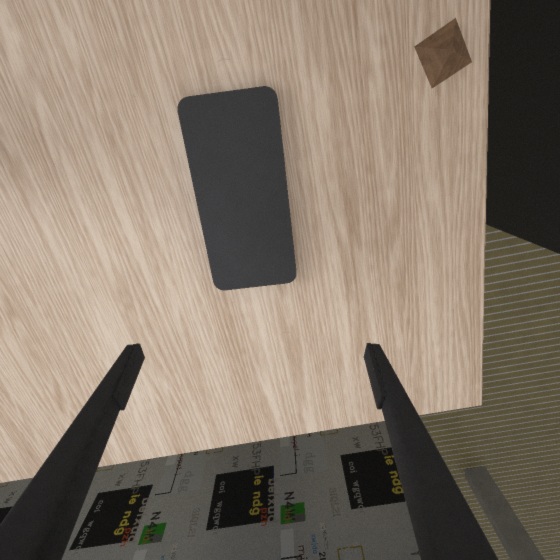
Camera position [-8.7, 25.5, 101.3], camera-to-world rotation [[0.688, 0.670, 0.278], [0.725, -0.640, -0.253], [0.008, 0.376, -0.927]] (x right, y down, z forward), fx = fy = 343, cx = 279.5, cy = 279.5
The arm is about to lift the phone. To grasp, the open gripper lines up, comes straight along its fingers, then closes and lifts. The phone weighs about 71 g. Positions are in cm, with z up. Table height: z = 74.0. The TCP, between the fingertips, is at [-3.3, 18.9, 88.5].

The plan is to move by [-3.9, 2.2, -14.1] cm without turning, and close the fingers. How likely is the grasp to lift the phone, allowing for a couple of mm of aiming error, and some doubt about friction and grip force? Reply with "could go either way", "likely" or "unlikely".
likely

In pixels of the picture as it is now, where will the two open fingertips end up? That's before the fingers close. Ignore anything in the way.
[186, 198] and [312, 198]

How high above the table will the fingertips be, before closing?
0.4 cm
